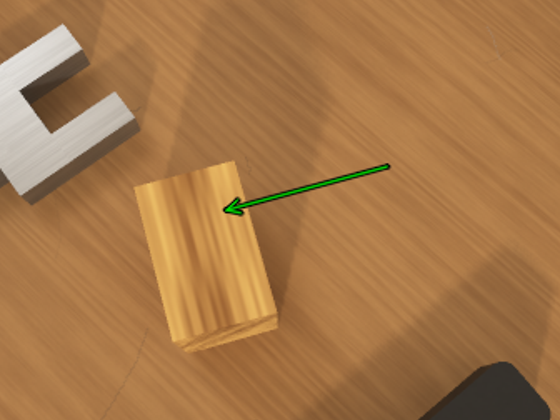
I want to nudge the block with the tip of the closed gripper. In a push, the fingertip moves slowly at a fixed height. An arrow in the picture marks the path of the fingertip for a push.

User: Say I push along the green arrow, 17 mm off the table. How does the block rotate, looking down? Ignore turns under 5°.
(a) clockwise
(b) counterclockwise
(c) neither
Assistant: b

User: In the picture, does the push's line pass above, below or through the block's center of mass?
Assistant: Above it

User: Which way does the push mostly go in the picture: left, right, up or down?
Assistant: left

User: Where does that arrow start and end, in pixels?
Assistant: From (387, 166) to (226, 210)
